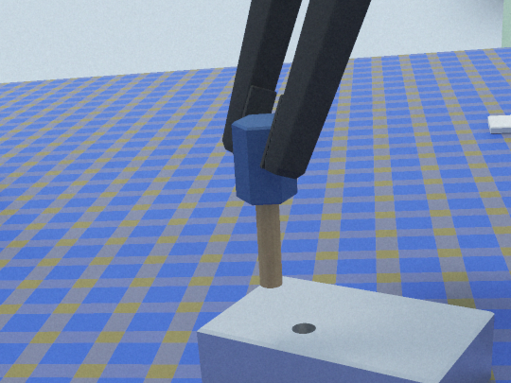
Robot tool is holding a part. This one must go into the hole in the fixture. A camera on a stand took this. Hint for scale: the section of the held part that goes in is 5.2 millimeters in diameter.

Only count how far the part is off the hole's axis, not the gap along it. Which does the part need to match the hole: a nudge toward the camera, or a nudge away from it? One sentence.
It needs a nudge away from the camera.
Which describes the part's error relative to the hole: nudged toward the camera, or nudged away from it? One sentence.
It's nudged toward the camera.
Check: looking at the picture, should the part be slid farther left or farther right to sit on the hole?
Farther right
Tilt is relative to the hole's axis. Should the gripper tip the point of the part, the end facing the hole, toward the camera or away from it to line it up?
Toward the camera
